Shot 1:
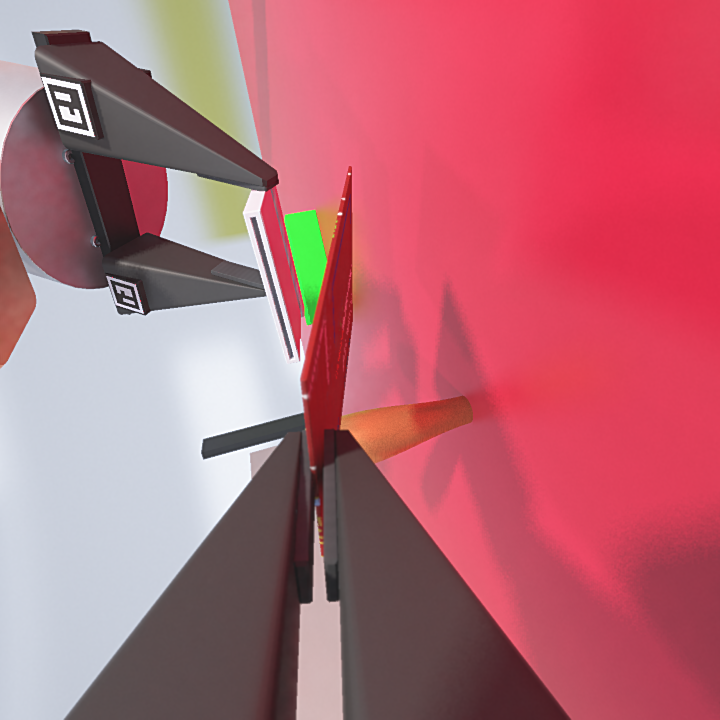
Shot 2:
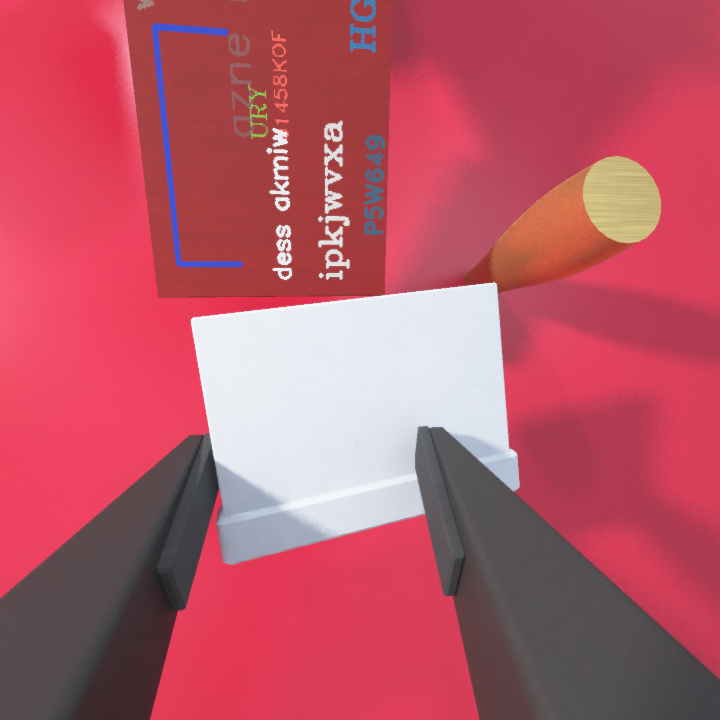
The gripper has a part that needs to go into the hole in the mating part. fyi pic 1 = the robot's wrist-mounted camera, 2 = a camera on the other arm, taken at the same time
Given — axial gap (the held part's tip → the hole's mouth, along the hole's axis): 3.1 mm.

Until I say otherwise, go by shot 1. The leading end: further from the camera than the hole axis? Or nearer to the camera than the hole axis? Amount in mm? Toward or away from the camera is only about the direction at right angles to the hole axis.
Nearer, 16.6 mm
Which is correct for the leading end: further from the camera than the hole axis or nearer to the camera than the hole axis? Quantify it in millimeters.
Nearer, 16.6 mm
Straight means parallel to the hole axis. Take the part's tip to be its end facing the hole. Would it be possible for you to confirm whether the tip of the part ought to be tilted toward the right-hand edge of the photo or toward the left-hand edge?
It ought to be tilted toward the left-hand edge.
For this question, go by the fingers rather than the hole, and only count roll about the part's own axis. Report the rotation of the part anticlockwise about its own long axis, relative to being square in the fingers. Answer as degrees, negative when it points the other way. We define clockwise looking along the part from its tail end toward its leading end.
0.0
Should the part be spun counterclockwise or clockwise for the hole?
Counterclockwise
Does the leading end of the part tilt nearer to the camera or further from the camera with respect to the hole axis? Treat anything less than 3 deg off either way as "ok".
Nearer
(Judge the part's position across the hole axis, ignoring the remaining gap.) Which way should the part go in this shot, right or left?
It should go left.
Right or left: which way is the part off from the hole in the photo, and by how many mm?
Right, 25.7 mm
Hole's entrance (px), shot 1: [274, 296]
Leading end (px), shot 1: [351, 253]
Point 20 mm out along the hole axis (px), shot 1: [271, 326]
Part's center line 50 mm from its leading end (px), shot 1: [335, 355]
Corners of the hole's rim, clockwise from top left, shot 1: [251, 220], [256, 219], [294, 357], [289, 358]
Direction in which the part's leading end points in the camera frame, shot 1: [0.06, -0.67, 0.74]
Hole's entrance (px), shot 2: [354, 299]
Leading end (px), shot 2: [275, 296]
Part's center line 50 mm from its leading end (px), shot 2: [265, 60]
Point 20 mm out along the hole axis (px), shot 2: [341, 189]
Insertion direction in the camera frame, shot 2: [0.12, 0.98, 0.13]
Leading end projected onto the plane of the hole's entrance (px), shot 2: [277, 309]
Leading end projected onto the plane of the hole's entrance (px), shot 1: [350, 249]
